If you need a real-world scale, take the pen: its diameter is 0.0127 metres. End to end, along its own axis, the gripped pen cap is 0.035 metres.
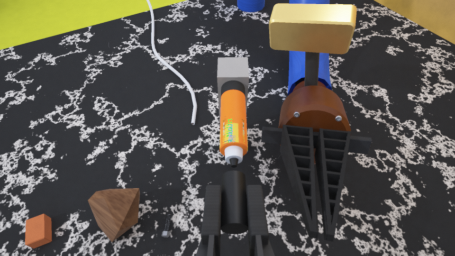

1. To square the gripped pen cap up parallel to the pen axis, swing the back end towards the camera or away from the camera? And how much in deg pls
away, 5°

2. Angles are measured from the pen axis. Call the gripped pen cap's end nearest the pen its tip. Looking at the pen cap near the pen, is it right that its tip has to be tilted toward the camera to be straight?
Yes

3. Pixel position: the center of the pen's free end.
[234, 166]

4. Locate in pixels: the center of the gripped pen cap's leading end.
[233, 176]

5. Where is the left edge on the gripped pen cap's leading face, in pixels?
[221, 177]

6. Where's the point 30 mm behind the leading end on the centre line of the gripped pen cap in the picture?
[234, 220]

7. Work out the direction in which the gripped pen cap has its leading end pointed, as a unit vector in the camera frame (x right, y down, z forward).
[0.00, -0.73, 0.68]

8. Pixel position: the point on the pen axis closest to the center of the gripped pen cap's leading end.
[234, 173]

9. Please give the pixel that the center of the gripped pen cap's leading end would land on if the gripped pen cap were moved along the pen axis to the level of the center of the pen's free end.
[233, 169]

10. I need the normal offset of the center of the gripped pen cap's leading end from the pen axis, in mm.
5 mm

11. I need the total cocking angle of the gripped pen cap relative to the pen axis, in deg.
5°
